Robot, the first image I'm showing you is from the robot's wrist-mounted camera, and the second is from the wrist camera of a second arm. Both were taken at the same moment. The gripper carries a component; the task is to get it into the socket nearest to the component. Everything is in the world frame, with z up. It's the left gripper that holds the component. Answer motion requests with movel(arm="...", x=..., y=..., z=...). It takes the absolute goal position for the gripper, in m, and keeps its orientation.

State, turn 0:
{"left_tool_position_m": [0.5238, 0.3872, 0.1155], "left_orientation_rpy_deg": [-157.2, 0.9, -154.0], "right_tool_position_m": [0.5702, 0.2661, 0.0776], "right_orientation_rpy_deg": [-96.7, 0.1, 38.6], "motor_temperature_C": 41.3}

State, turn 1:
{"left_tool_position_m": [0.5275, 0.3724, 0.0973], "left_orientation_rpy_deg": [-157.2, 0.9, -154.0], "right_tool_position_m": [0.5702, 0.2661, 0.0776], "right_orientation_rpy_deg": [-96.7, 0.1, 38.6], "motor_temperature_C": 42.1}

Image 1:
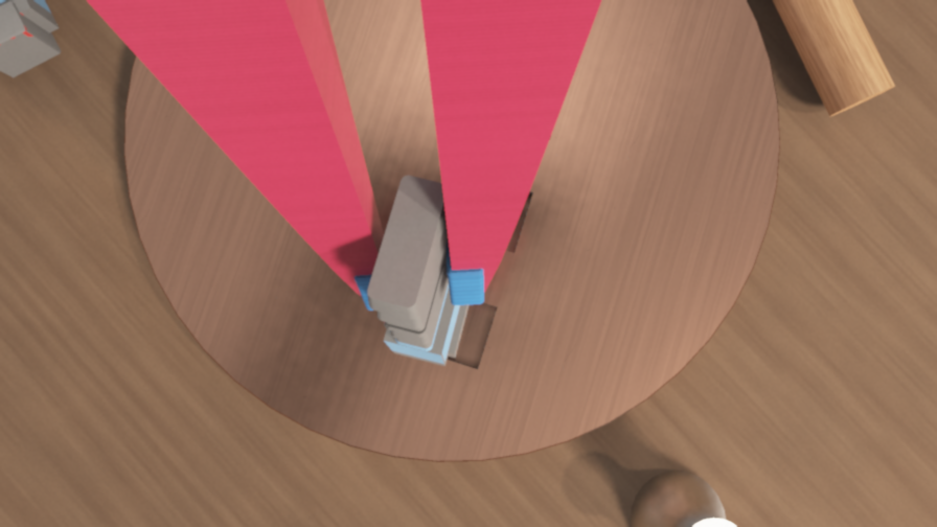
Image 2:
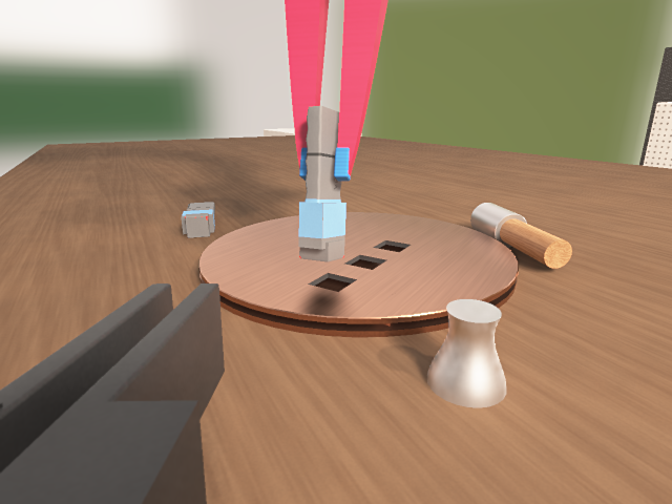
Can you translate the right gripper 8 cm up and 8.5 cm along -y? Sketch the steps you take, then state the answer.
Now at [0.5702, 0.2661, 0.0776]
Move by [0.0000, -0.0850, 0.0800]
x: 0.5702 + 0.0000 = 0.5702
y: 0.2661 - 0.0850 = 0.1811
z: 0.0776 + 0.0800 = 0.1576
=> movel(arm="right", x=0.5702, y=0.1811, z=0.1576)
